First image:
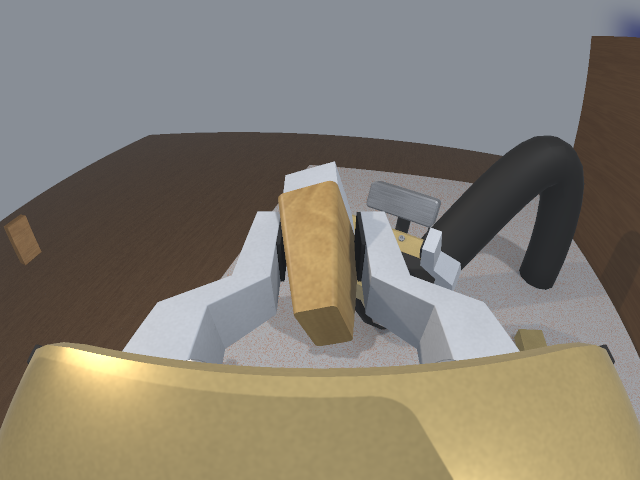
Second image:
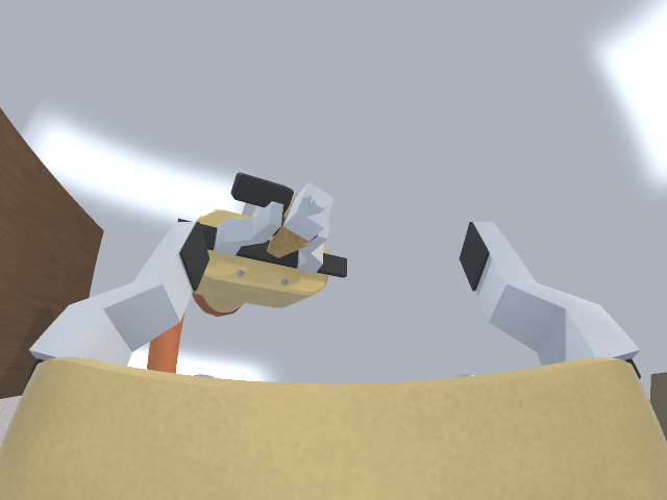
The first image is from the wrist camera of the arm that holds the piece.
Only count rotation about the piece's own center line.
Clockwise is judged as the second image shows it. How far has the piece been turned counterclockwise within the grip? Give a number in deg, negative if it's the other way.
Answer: -17

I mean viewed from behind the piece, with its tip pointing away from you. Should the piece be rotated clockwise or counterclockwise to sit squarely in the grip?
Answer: Clockwise

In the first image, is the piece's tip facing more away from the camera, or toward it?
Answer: Away
